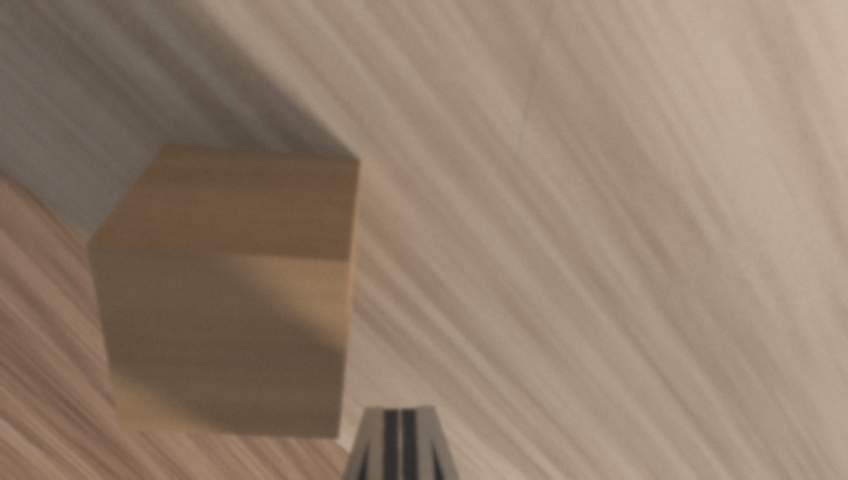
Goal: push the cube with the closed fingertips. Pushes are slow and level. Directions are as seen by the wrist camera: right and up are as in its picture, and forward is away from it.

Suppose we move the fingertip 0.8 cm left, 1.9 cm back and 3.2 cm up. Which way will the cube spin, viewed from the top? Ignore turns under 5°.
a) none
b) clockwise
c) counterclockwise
c
